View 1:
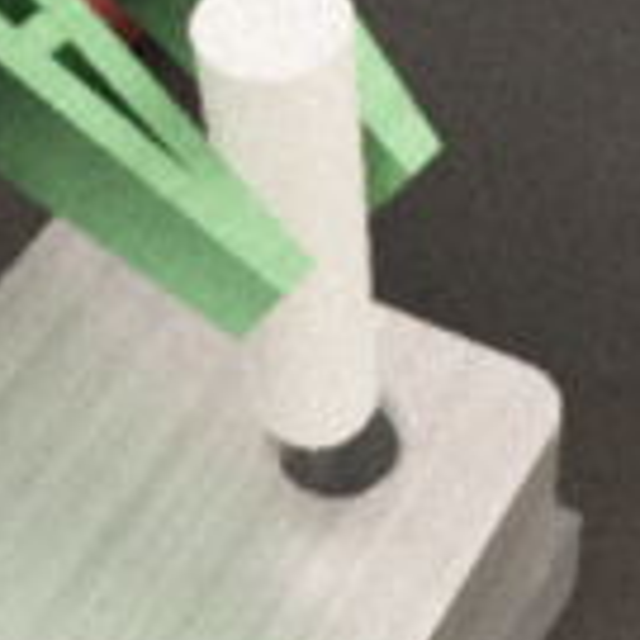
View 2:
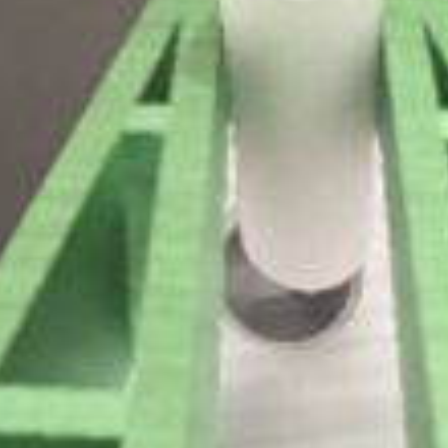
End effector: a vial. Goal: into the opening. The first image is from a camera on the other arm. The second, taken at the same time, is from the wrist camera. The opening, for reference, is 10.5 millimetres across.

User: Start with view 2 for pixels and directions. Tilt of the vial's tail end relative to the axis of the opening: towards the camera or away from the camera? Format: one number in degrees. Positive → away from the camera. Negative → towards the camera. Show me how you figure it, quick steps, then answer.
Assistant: If it were straight, the vial would be seen about 24° from end-on
It's seen about 24° from end-on
Its tail end leans 24 - 24 = 0°
=> 0

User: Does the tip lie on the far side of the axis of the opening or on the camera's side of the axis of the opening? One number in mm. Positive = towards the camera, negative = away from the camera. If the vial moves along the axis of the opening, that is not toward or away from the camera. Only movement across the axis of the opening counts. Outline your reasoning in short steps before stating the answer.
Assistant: View 2: tip at (305, 229), opening at (284, 267)
View 1: tip at (315, 400), opening at (336, 438)
Let g be the gap along the axis, d the offset away from view 2's camera, and s the offset to the right in view 2
s ≈ 1.7 mm
In view 2 it looks 2.6 mm out along the axis: 0.39 g + 0.92 d - 0.01 s = 2.6
In view 1 it looks 3.2 mm out along the axis: 0.56 g - 0.59 d - 0.58 s = 3.2
Solving: g = 7.2 mm, d = -0.2 mm
=> 0.2

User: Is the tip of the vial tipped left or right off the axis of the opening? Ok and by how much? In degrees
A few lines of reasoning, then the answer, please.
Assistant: Tip at (305, 229)
30 mm back along its center line: (300, 15)
If it were straight, that would be at (304, 18)
The difference has a component of 3.6 px left
At about 16.16 px/mm, that's 3.6 / 16.16 = 0.2 mm
Its tail end leans asin(0.2 / 30) = 0° that way
=> 0°
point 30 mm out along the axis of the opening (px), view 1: (307, 199)
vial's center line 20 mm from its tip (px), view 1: (296, 238)
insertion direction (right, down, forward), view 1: [0.09, 0.58, 0.81]
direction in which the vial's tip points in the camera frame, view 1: [0.08, 0.59, 0.81]
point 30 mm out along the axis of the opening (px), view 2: (279, 73)
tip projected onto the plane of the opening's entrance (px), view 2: (305, 270)
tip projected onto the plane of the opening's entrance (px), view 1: (322, 450)

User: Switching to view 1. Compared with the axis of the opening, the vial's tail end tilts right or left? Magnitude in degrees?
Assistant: 1° right
